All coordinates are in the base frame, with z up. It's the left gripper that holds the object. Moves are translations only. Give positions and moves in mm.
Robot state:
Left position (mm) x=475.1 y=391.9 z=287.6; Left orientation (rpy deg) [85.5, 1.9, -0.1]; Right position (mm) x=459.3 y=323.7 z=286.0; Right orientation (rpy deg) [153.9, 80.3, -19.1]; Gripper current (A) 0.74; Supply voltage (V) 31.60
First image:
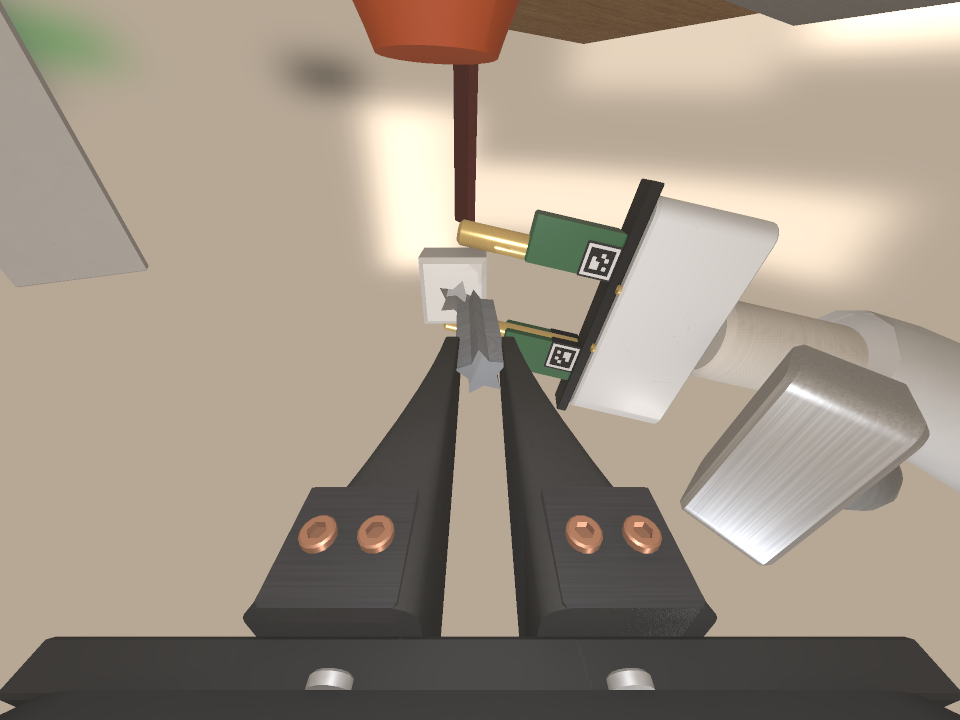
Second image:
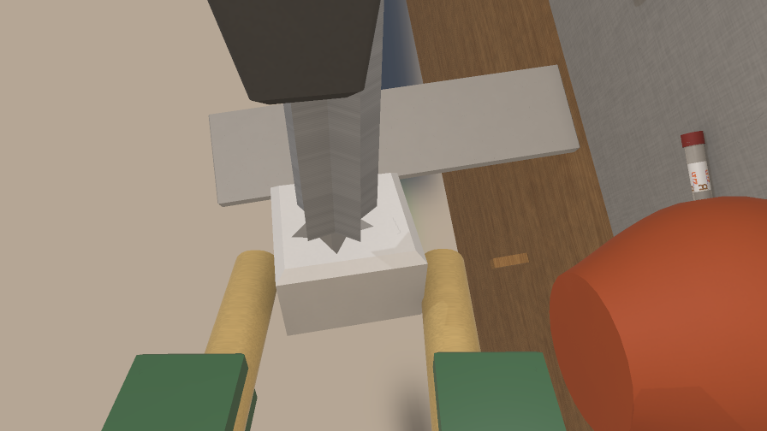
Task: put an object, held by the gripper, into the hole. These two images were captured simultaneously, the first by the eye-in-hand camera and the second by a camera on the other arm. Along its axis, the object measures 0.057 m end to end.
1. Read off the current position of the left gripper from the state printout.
x=475.1 y=391.9 z=287.6
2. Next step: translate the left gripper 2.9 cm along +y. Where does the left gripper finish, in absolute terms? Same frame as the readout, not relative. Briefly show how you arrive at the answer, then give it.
Now at x=475.1 y=391.9 z=287.6
Move by x=0.0 y=29.0 z=0.0
x: 475.1 + 0.0 = 475.1
y: 391.9 + 29.0 = 420.9
z: 287.6 + 0.0 = 287.6
Answer: x=475.1 y=420.9 z=287.6
